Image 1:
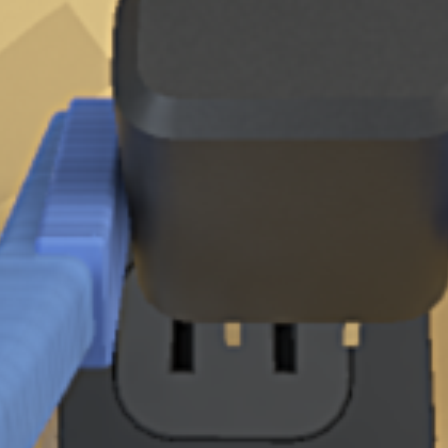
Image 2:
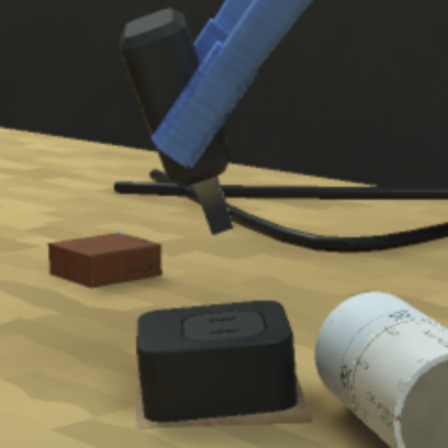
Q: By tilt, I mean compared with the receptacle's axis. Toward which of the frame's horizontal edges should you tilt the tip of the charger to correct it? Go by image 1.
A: Toward the top edge
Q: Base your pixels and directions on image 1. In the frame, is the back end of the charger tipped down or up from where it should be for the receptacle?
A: up
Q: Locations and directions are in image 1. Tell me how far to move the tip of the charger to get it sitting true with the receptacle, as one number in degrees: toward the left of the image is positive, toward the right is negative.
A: 6°
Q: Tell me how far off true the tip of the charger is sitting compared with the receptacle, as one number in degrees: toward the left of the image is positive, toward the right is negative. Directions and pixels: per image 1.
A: -6°
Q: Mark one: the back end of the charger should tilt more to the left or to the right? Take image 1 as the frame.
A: right
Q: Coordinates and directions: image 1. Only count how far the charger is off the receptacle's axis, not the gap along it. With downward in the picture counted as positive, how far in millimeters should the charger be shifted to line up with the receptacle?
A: -2.1 mm
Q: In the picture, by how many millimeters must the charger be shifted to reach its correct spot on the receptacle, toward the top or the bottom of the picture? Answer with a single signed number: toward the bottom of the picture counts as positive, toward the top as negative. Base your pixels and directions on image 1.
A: -2.1 mm
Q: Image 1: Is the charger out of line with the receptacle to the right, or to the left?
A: right
